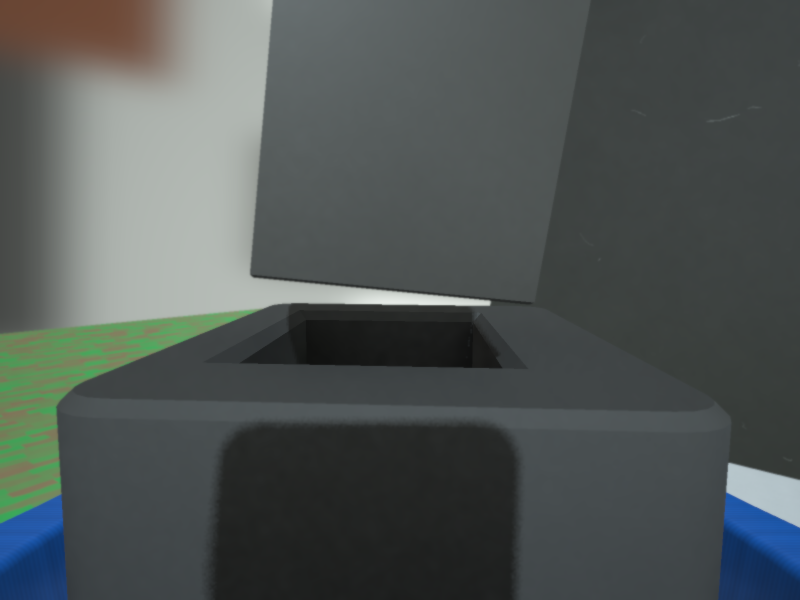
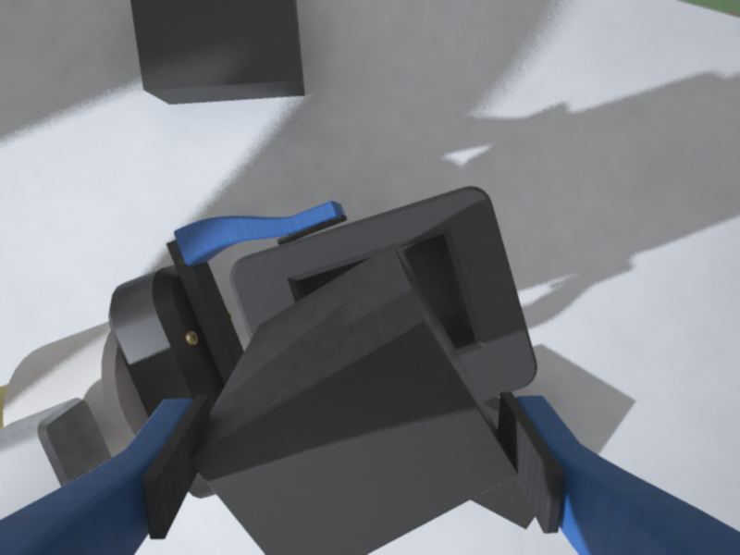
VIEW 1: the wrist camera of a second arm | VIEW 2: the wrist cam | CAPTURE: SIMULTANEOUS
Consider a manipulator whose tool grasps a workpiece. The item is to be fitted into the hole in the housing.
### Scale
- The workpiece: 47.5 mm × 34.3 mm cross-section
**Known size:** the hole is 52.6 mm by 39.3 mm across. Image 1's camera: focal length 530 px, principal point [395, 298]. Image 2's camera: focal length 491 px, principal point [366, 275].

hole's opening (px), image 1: [379, 330]
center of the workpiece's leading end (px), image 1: [370, 263]
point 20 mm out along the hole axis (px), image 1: [380, 221]
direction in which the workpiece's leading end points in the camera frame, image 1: [-0.13, 0.97, 0.18]
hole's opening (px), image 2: [387, 313]
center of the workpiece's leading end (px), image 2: [354, 330]
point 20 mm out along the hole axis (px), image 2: [394, 325]
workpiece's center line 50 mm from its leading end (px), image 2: [354, 413]
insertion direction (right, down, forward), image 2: [-0.06, -0.10, 0.99]
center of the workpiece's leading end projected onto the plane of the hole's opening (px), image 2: [353, 322]
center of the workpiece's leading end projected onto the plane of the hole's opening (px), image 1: [370, 342]

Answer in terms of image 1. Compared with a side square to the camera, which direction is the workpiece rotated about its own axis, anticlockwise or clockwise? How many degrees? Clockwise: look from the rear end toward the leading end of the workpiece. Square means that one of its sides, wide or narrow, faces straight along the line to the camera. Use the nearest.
anticlockwise, 9 degrees

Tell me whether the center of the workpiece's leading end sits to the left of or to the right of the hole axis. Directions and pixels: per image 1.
left

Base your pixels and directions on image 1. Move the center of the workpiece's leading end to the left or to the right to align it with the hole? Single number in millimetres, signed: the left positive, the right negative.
-2

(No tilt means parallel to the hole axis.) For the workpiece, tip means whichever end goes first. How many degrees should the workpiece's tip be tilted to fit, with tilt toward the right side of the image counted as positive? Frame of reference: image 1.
7°

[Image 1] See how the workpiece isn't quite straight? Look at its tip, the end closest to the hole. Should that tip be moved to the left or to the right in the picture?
Right

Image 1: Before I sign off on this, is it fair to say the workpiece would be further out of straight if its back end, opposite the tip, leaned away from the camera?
No

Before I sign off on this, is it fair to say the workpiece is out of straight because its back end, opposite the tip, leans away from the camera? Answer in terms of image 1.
No

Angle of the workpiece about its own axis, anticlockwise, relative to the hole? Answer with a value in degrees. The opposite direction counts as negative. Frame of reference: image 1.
14

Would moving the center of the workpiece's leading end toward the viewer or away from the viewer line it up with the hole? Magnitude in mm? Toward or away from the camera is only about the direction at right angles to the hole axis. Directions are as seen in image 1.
away, 12 mm

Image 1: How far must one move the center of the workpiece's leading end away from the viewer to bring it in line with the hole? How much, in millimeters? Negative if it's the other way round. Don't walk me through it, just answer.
12

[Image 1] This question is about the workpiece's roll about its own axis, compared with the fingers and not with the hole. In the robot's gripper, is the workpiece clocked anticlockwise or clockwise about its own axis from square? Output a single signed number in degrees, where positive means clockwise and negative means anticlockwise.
-32
